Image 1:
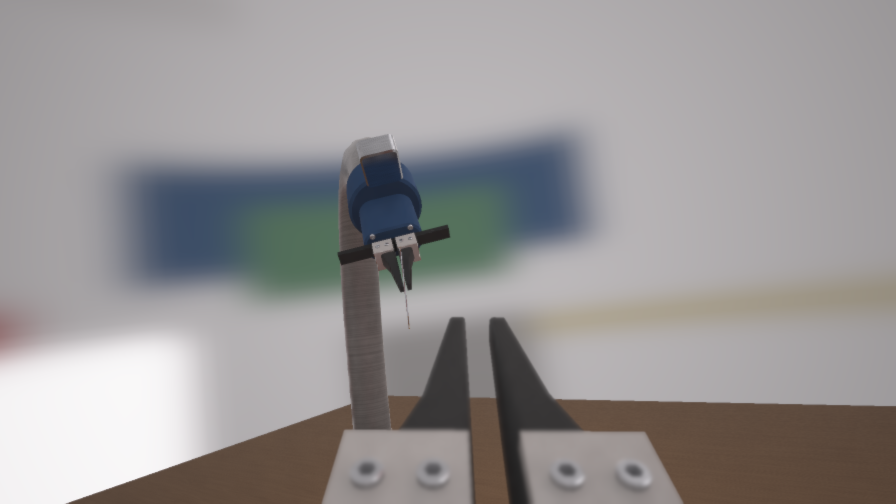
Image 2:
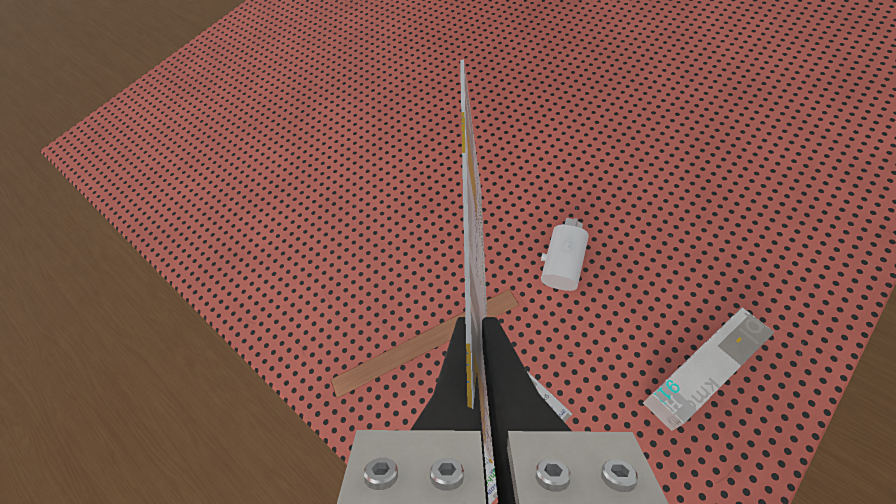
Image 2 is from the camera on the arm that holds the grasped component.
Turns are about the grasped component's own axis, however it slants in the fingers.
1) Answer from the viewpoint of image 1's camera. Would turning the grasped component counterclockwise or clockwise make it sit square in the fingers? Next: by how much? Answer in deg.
7.8° counterclockwise
